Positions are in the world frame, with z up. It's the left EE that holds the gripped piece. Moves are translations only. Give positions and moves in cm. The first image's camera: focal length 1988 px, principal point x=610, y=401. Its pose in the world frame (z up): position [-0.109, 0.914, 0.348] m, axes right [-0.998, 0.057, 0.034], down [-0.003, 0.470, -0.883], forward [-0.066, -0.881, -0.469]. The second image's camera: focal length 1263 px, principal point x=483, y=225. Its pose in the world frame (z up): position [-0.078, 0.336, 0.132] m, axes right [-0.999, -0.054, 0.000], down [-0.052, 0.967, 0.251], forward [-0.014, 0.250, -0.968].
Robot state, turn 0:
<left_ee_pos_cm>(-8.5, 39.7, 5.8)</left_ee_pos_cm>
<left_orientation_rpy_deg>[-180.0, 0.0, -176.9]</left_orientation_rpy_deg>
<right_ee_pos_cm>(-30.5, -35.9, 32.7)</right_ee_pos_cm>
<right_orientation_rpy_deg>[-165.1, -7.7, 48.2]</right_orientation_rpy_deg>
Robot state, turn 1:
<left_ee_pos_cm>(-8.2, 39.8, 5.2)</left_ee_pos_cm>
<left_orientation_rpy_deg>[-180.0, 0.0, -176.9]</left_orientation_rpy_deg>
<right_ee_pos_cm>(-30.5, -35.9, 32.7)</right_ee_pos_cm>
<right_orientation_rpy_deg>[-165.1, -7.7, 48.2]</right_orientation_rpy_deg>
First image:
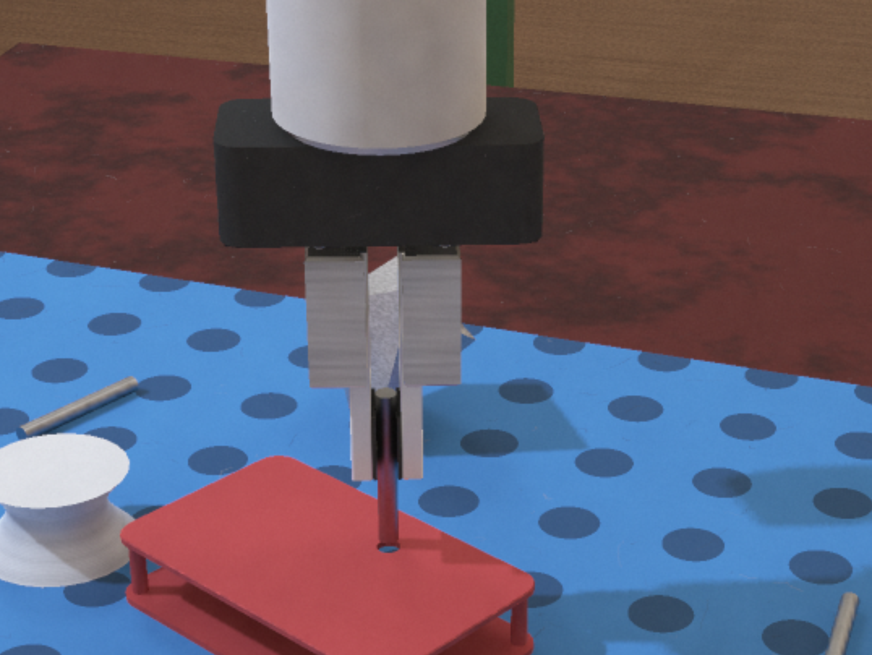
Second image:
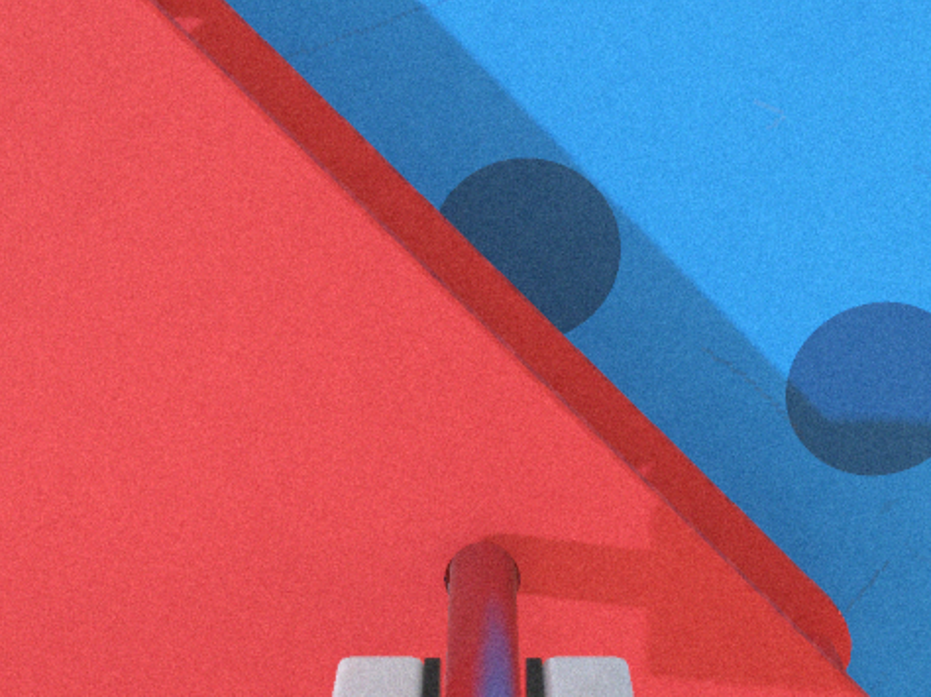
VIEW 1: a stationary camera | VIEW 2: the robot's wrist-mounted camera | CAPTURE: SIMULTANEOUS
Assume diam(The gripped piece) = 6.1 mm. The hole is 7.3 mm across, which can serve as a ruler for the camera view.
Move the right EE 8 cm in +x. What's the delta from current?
(8.0, 0.0, 0.0)
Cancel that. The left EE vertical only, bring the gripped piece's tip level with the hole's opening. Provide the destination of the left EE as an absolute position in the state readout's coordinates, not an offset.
(-8.2, 39.8, 5.0)
